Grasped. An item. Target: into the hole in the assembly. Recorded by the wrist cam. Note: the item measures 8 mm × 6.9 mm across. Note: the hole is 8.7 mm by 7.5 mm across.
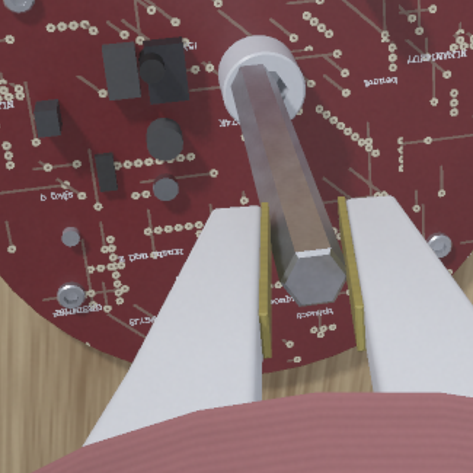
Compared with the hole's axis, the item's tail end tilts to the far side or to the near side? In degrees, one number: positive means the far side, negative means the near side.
-1.3
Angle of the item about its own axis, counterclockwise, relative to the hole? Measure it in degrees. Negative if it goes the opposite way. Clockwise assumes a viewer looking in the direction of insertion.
-0.1
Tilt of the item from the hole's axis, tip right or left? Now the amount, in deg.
Right, 0.6°
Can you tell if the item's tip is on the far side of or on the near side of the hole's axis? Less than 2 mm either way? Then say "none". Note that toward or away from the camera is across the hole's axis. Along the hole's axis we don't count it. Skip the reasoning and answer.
Near side
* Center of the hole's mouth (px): (264, 92)
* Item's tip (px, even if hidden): (253, 83)
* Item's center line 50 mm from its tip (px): (290, 201)
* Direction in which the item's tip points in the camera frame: [-0.15, -0.36, 0.92]
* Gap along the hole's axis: 1.6 mm
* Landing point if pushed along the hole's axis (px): (252, 80)
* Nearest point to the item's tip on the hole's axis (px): (266, 95)
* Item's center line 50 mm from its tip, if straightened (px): (297, 207)
